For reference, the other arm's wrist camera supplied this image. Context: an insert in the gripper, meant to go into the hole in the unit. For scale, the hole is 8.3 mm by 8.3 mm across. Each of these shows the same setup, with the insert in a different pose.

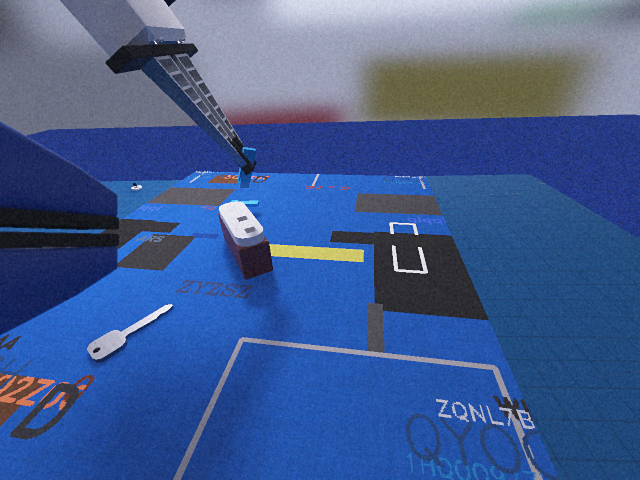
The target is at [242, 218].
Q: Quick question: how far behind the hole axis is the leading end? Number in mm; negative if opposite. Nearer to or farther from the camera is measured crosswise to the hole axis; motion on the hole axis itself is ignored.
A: 1
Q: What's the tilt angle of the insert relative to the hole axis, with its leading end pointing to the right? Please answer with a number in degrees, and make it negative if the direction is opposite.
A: -18.0
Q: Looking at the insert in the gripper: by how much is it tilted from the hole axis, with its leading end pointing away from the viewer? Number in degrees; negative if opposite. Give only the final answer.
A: 7.9
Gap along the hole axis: 28 mm

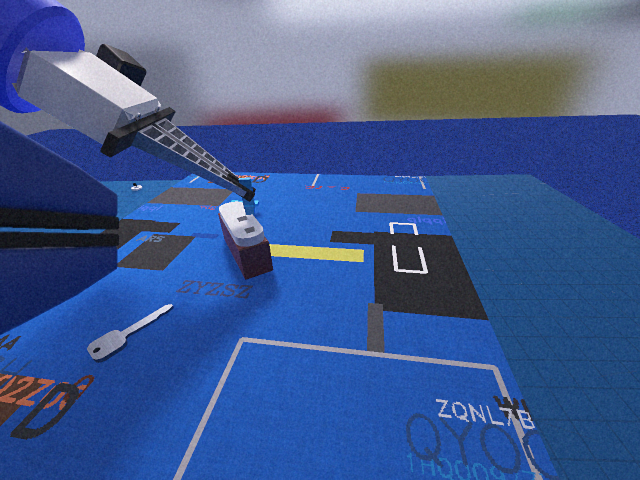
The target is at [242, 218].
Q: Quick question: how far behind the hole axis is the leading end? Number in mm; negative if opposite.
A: 3
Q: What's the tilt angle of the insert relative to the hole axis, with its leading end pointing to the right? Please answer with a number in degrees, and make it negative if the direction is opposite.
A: -0.6
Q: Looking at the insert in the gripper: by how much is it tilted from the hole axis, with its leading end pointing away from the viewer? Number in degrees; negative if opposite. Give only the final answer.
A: 2.6
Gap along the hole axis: 3 mm

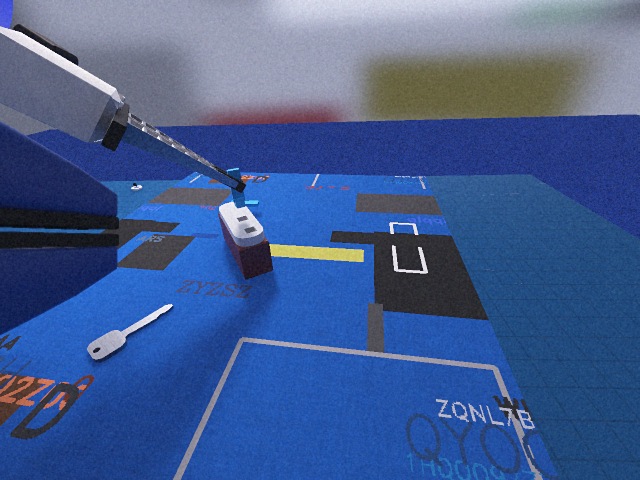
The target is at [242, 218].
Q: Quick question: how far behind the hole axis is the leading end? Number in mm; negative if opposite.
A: 0
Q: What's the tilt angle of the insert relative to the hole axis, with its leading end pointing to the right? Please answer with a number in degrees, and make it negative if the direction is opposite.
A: 0.0
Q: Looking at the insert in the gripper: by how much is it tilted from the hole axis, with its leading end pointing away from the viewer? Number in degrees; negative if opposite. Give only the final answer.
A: 0.0
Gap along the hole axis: 12 mm
